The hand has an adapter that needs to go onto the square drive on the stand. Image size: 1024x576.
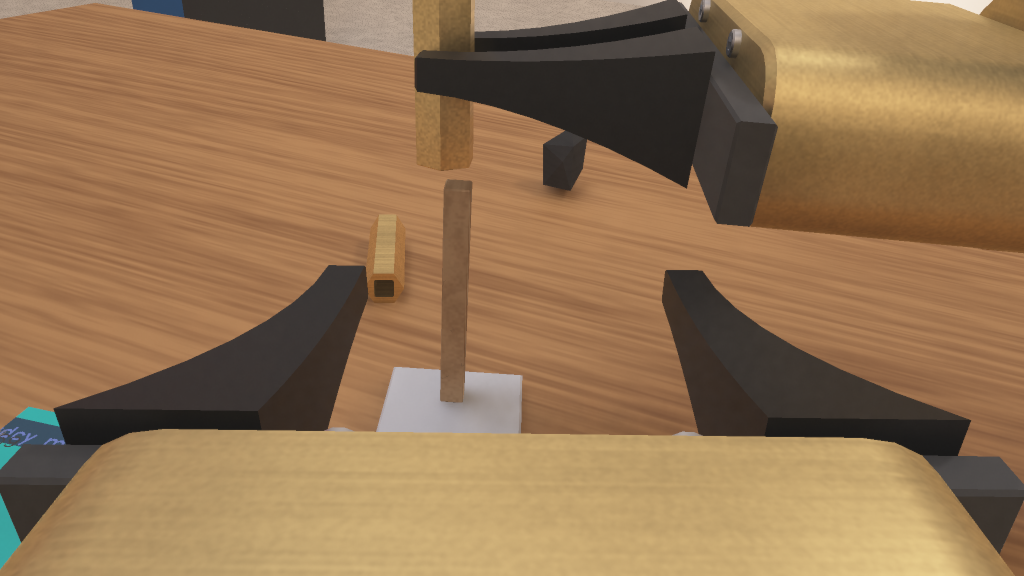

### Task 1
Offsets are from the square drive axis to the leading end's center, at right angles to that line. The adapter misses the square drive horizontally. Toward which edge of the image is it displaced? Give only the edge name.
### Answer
left
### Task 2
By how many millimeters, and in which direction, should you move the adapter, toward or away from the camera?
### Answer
3.1 mm away from the camera
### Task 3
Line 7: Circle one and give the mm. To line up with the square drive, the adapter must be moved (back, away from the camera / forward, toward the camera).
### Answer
Back, away from the camera, 3.1 mm
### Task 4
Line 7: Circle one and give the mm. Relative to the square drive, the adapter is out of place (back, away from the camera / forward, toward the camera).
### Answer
Forward, toward the camera, 3.1 mm
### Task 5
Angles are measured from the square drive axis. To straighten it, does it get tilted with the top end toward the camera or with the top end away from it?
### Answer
Top toward
